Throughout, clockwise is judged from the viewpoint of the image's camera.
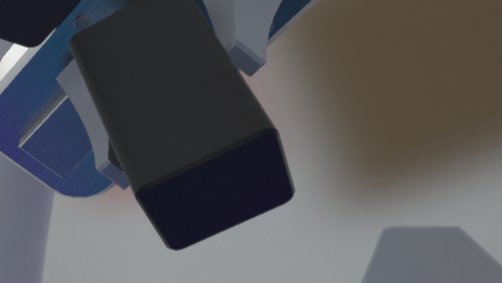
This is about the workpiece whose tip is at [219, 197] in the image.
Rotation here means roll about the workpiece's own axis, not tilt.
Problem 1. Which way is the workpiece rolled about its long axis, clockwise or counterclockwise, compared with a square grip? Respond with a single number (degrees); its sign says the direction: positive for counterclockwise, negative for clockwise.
-27
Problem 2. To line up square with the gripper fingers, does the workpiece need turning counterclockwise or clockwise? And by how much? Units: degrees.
27 degrees counterclockwise
